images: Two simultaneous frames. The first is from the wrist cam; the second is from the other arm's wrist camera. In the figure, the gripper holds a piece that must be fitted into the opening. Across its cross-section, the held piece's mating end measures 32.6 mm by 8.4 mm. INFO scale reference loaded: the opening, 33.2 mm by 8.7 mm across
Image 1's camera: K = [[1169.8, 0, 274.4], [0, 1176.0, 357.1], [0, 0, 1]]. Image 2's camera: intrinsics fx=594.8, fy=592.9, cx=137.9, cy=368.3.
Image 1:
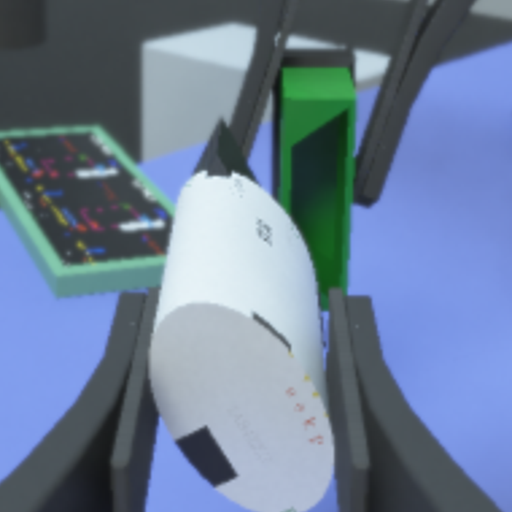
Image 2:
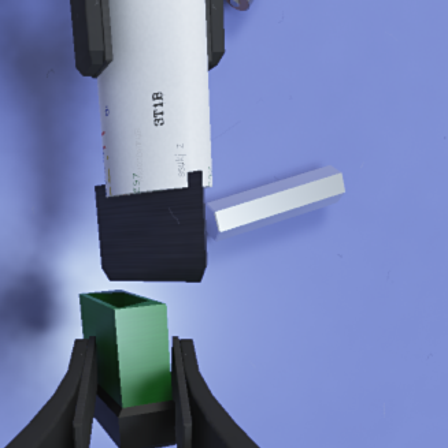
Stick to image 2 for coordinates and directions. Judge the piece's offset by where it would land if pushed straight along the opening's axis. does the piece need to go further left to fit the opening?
yes
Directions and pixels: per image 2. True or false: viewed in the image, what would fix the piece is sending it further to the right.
False
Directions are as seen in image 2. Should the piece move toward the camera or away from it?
toward
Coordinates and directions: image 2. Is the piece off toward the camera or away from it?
away
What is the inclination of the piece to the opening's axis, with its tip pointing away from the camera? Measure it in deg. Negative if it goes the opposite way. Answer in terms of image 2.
0
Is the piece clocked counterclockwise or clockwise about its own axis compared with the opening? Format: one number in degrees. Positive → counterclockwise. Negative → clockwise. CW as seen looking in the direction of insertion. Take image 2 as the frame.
+29
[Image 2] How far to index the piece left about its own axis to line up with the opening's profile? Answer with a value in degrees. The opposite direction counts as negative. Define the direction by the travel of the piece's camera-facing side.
+29
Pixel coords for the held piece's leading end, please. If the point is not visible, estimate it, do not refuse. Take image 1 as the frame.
(248, 212)
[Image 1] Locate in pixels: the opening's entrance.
(317, 209)
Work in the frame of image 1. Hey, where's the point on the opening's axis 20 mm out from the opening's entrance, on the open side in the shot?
(323, 256)
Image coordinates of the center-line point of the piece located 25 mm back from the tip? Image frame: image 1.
(246, 274)
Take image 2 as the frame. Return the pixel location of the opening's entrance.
(117, 298)
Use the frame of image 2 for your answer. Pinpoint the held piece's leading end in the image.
(162, 280)
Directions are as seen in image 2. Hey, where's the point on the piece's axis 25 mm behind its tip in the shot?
(155, 168)
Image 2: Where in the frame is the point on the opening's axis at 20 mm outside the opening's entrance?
(110, 209)
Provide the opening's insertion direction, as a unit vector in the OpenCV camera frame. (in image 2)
[0.07, 0.97, 0.24]
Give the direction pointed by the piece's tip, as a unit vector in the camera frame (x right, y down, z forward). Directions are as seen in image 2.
[0.07, 0.97, 0.23]
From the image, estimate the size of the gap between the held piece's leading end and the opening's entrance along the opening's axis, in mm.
3.2 mm
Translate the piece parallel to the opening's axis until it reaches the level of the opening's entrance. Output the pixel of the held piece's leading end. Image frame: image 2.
(163, 293)
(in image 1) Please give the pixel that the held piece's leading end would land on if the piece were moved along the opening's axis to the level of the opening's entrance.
(248, 205)
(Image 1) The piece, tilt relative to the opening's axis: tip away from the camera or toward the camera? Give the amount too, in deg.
0°
